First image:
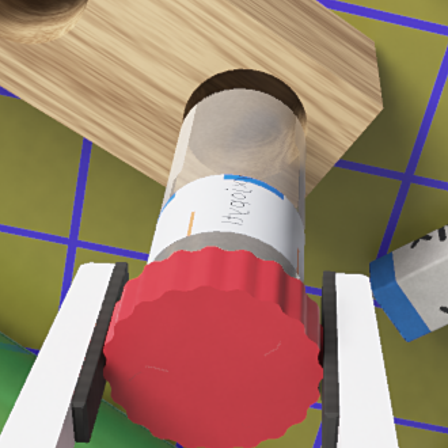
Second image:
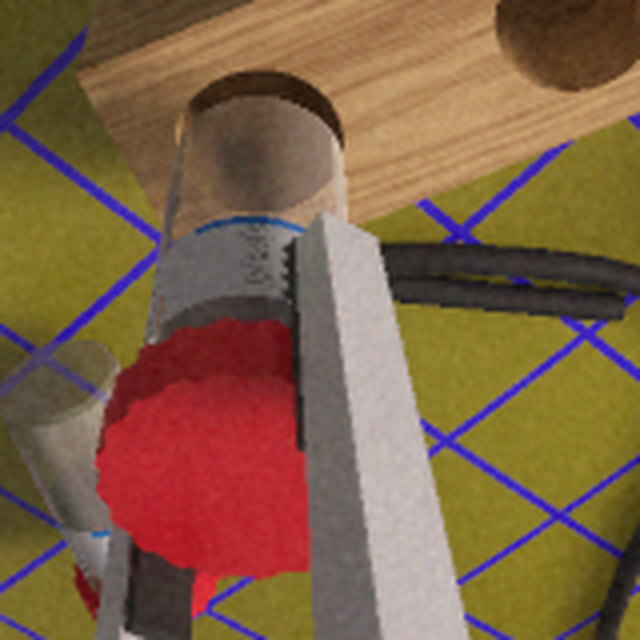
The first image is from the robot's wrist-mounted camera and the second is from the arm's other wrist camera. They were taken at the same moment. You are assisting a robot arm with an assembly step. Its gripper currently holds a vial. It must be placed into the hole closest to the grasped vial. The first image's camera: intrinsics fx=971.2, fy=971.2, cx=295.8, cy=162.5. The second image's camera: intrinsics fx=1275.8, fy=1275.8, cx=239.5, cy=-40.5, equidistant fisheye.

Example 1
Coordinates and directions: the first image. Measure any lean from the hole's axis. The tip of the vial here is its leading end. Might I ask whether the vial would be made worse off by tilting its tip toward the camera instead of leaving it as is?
Yes
